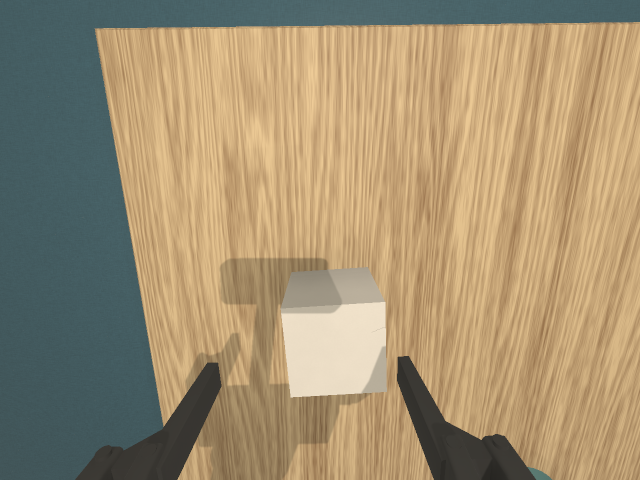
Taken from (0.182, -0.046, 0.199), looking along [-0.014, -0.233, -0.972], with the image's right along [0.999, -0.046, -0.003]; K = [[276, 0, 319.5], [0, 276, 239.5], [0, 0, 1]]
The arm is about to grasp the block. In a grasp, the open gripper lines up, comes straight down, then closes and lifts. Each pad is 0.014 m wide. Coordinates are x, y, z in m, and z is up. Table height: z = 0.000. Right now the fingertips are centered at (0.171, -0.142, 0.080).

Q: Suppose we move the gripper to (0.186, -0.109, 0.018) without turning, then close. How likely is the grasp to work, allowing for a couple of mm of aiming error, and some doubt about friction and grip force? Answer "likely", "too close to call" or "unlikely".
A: too close to call
